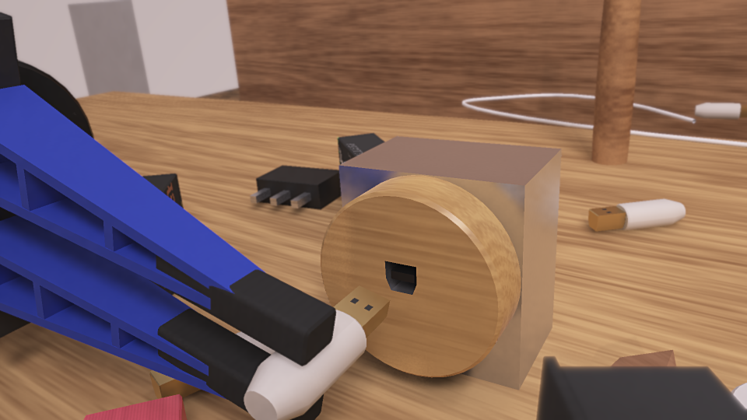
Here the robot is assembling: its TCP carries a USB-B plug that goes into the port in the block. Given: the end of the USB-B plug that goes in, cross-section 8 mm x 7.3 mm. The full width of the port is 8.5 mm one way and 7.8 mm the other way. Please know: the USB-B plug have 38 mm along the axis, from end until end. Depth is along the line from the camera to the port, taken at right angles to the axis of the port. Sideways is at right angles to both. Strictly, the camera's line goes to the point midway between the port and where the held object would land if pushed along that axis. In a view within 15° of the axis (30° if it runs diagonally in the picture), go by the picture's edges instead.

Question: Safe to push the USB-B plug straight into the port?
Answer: Not yet. Roll the USB-B plug 14.3° counterclockwise, as seen from its back end. Then push it straight in.
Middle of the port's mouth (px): x=401, y=278
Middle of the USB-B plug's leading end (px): x=372, y=305
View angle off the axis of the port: 39.3°
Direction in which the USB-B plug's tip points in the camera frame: [0.50, -0.34, 0.80]
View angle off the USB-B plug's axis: 43.0°
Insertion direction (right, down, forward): [0.50, -0.34, 0.80]
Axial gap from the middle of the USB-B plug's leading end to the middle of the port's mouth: 14.0 mm
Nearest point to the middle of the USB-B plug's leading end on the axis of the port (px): x=371, y=305
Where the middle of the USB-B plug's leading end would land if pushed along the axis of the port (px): x=401, y=278
